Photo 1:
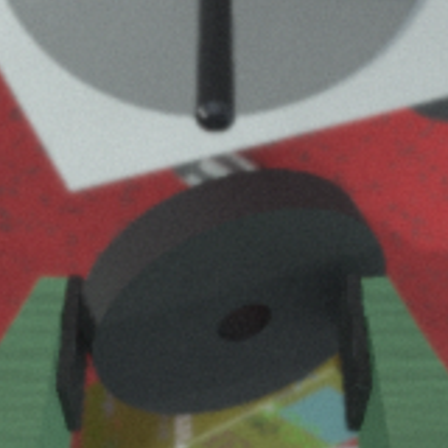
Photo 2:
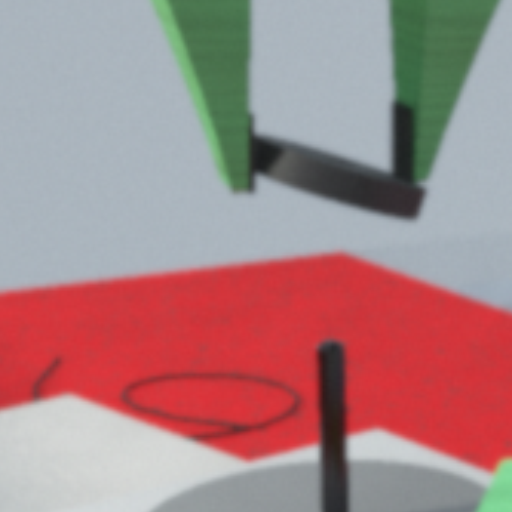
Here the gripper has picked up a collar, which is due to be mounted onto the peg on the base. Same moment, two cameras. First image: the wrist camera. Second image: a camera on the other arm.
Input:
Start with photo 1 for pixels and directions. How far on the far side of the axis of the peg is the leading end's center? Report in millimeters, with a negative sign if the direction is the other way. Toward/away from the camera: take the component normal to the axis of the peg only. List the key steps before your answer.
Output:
Photo 1: leading end at [225, 281], peg at [215, 122]
Photo 2: leading end at [331, 192], peg at [330, 340]
Let g be the gap along the axis, d the offset away from photo 1's camera, and s the offset to the right in photo 1
s ≈ 1.3 mm
In photo 1 it looks 20.1 mm out along the axis: 0.63 g + 0.78 d - 0.01 s = 20.1
In photo 2 it looks 31.3 mm out along the axis: 0.97 g - 0.24 d + 0.06 s = 31.3
Solving: g = 32.1 mm, d = -0.2 mm
So: -0.2
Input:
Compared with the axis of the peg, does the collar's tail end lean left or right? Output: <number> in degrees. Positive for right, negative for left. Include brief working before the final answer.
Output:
Leading end at [225, 281]
10 mm back along its center line: [253, 341]
If it were straight, that would be at [226, 343]
The difference has a component of 27.3 px right
At about 8.35 px/mm, that's 27.3 / 8.35 = 3.3 mm
Its tail end leans asin(3.3 / 10) = 19° that way, so its leading end points left
So: +19
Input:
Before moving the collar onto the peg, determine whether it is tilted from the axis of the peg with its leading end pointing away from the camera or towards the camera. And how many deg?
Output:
2° towards
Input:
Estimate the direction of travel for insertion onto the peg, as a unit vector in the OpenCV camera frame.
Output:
[0.00, -0.63, 0.77]
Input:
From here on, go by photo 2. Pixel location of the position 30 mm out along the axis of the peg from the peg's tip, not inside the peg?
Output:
[326, 203]
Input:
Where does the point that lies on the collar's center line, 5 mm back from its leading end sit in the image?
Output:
[338, 170]
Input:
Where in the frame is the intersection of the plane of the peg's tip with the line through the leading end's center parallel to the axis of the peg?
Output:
[336, 339]
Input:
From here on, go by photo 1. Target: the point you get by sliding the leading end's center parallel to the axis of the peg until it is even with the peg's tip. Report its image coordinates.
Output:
[223, 121]
